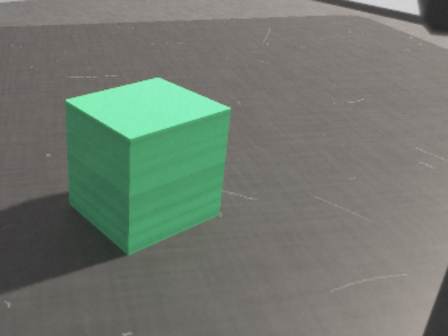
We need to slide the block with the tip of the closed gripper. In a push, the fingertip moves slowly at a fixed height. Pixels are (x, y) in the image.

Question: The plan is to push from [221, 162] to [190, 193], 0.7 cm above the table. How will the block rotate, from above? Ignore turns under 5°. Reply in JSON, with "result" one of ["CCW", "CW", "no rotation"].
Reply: {"result": "CW"}
